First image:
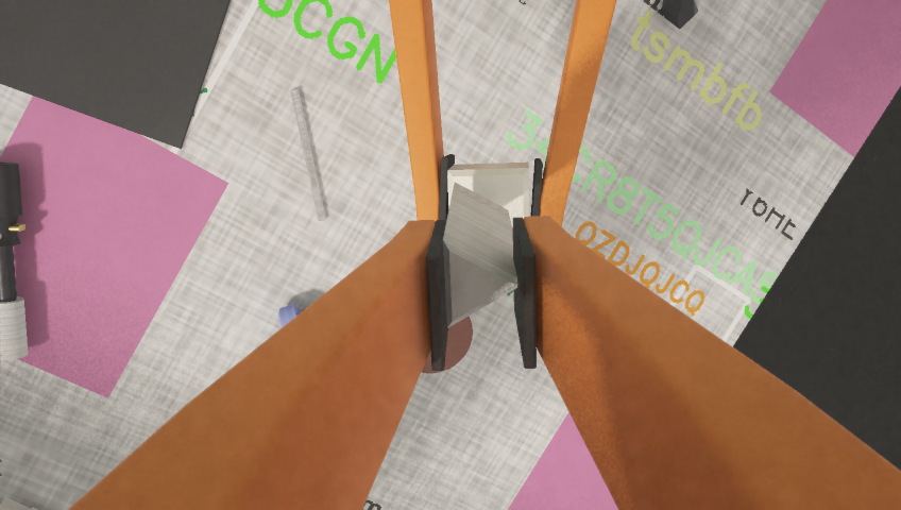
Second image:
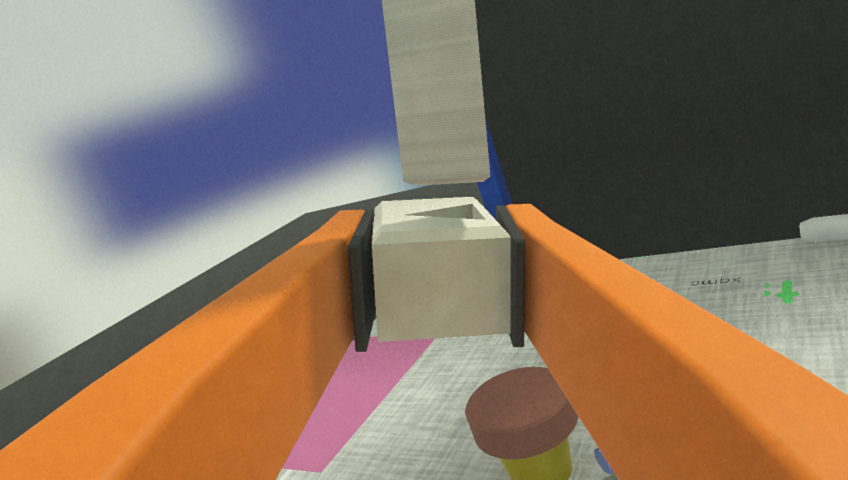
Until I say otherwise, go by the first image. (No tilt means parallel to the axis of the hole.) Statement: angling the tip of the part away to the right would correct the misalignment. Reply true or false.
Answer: true
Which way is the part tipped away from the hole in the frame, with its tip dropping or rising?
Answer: rising
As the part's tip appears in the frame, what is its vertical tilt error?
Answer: Tip tilted up
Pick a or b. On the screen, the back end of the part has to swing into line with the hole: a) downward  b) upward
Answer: b
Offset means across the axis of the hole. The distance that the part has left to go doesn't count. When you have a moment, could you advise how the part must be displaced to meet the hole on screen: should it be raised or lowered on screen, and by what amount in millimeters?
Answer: Lowered, 6.0 mm
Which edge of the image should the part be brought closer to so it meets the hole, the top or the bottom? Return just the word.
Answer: bottom
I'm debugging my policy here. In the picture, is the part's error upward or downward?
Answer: Upward
